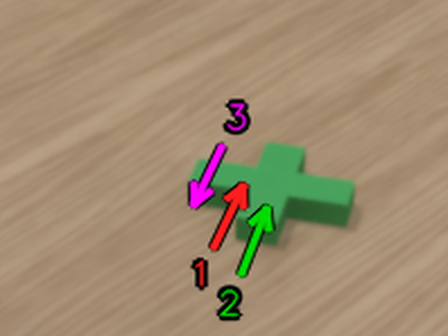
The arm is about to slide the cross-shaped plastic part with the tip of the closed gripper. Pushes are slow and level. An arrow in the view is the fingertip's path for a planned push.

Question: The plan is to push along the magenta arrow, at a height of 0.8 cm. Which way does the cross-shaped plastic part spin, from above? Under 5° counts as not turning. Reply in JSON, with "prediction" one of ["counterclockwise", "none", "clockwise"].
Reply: {"prediction": "counterclockwise"}

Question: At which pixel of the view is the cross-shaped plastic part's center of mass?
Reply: (271, 192)

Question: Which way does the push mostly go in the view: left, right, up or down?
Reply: down

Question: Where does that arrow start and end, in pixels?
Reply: From (221, 146) to (194, 204)
